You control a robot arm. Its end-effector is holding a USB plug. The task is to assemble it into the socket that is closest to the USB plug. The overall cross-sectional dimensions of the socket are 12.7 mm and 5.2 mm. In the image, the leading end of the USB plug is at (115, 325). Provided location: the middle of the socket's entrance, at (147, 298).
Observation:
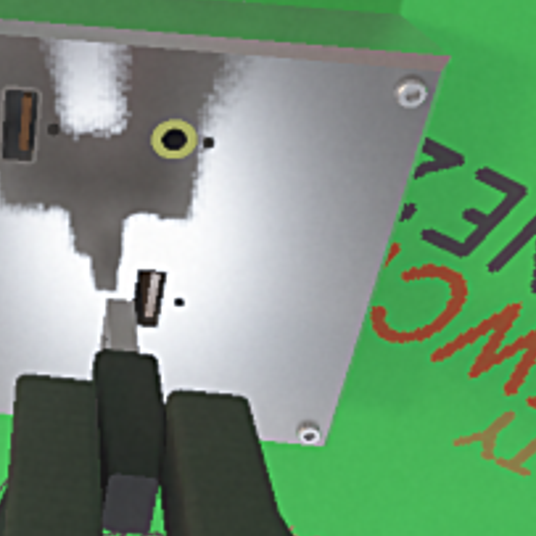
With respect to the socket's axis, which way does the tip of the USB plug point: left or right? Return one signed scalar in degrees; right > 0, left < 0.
0
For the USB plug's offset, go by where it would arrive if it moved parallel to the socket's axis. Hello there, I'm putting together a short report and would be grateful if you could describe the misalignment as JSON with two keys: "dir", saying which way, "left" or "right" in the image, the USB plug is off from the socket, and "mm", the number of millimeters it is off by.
{"dir": "left", "mm": 5.8}
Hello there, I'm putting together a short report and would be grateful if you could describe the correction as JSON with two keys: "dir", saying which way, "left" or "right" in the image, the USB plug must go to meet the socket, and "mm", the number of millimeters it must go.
{"dir": "right", "mm": 5.8}
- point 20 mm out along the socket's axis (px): (162, 397)
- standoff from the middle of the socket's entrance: 7.8 mm
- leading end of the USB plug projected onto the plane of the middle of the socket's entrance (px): (113, 291)
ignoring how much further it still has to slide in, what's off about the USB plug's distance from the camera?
it's too close
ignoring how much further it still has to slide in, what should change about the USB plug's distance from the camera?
make it farther
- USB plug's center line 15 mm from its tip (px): (122, 406)
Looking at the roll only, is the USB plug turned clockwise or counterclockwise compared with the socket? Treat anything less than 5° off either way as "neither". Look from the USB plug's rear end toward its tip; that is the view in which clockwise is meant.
neither
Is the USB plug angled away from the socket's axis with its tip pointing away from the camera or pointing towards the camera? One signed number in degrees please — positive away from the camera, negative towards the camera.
0
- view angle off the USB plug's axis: 45°
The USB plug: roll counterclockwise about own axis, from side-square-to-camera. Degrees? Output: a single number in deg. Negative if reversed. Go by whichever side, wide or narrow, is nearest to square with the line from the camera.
-10
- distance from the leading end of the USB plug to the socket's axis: 6.2 mm
